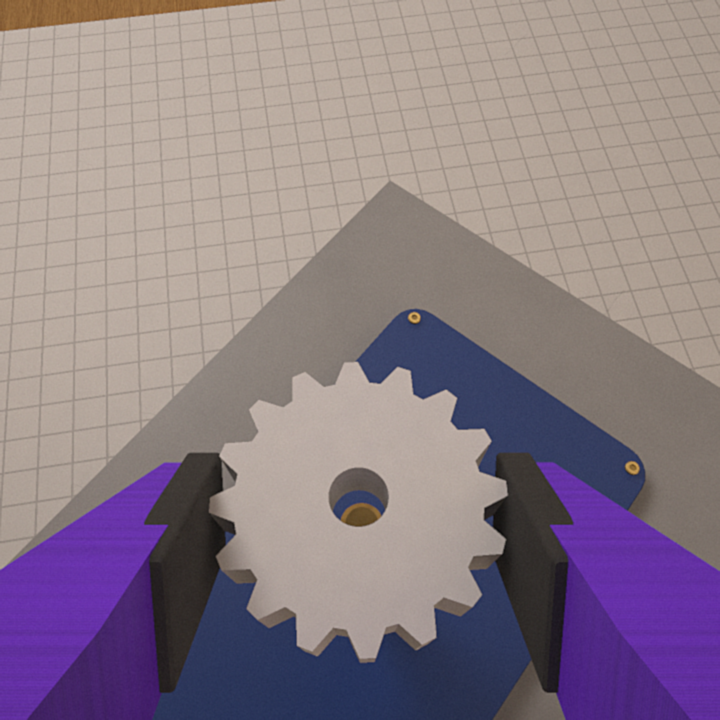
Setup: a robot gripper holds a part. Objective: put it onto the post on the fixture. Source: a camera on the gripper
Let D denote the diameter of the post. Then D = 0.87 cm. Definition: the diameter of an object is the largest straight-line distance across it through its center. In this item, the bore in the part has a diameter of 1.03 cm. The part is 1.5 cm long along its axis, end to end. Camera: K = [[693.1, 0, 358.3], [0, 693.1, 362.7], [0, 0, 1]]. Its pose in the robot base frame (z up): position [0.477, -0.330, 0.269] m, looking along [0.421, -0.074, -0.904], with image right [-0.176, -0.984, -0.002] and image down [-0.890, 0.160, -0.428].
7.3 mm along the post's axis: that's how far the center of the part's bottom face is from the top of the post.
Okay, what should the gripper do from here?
It's lined up and straight, so slide it straight on.

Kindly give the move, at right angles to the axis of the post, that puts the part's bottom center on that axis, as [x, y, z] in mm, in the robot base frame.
[0.2, -0.6, 0.0]

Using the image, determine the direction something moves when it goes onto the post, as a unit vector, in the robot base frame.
[0.00, 0.00, -1.00]

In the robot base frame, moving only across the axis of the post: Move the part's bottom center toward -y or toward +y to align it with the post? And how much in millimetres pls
-y, 1 mm

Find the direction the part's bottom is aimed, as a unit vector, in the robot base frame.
[0.00, 0.00, -1.00]

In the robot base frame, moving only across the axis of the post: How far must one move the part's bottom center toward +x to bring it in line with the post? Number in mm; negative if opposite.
0
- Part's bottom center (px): [359, 516]
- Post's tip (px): [361, 523]
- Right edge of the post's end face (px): [378, 523]
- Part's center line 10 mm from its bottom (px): [358, 503]
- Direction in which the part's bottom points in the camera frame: [0.01, 0.43, 0.90]
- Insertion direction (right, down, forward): [0.00, 0.43, 0.90]
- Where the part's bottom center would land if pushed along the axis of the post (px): [359, 525]
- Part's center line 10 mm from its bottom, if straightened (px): [358, 504]
